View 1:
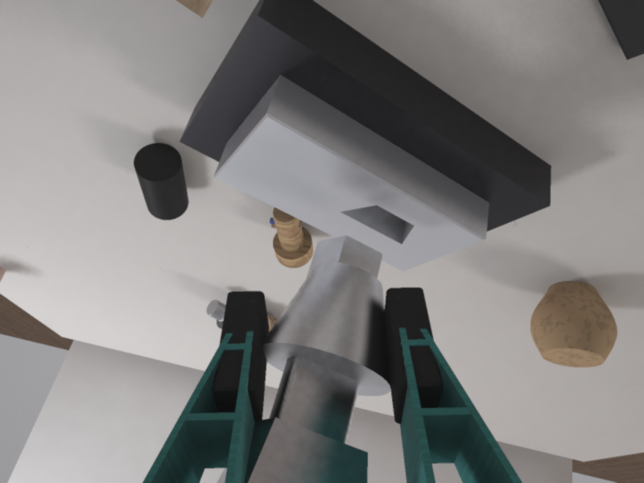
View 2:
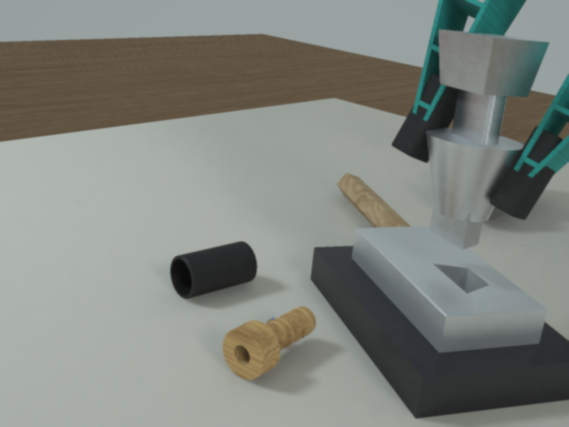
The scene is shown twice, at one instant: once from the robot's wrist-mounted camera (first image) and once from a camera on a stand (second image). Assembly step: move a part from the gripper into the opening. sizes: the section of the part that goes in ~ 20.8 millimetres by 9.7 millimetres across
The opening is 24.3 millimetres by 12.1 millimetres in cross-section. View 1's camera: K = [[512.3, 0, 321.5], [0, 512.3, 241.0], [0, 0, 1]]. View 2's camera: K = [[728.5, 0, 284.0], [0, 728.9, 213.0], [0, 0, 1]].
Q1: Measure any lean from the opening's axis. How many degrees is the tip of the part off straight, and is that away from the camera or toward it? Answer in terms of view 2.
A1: 3°, toward the camera
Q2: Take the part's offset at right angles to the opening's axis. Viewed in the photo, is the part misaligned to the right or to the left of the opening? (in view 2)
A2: Left
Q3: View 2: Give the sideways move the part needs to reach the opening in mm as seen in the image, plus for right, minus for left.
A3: +5.0 mm
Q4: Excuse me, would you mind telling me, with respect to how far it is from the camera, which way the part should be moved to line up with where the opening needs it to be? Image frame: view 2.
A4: Nearer the camera
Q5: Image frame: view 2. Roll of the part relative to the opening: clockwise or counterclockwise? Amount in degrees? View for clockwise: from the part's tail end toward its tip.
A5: 4° counterclockwise
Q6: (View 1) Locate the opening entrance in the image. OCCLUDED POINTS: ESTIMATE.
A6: x=383, y=222
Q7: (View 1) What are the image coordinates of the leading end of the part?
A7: x=356, y=249
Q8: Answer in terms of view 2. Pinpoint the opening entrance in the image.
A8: x=464, y=277
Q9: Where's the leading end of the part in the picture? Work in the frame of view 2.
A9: x=456, y=239
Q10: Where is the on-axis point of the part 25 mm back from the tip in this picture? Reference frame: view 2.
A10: x=468, y=172
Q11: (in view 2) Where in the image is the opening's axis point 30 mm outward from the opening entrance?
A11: x=479, y=198
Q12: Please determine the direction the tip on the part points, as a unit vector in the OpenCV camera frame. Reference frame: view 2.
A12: [-0.10, 0.95, 0.29]
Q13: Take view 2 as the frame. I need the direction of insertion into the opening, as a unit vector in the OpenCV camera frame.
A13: [-0.09, 0.93, 0.35]
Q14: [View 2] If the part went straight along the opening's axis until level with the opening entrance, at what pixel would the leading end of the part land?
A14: x=450, y=270
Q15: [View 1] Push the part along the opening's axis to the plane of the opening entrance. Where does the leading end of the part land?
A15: x=363, y=215
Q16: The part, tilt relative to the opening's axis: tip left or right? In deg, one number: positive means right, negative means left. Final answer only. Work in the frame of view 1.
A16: 2
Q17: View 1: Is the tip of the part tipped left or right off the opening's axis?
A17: Right
